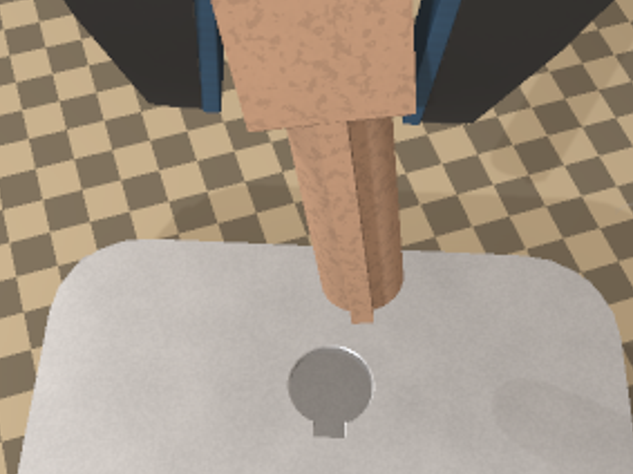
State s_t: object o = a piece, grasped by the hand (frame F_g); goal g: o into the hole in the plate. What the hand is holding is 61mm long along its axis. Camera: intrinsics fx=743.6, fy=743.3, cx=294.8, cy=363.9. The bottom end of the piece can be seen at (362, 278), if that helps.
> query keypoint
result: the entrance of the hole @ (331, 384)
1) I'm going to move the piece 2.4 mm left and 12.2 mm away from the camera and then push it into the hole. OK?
No. That move goes the wrong way. Swing the piece's top 11 deg right and 6 deg toward the camera, pivoting on its lower end. Move the piece 2.4 mm left and 12.2 mm toward the camera. Then slide it straight in.

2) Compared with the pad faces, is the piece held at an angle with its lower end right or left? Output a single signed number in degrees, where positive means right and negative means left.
13

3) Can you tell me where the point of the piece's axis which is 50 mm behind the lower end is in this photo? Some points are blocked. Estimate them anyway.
(324, 18)

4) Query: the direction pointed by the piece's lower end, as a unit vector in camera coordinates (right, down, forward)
[0.16, 0.51, 0.84]

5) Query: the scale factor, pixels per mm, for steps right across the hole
5.2

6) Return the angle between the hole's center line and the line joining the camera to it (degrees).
22 deg

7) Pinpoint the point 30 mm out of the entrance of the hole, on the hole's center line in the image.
(341, 314)

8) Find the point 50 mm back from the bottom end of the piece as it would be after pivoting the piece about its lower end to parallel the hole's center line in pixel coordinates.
(402, 56)

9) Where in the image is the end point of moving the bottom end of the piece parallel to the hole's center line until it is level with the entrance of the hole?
(352, 330)
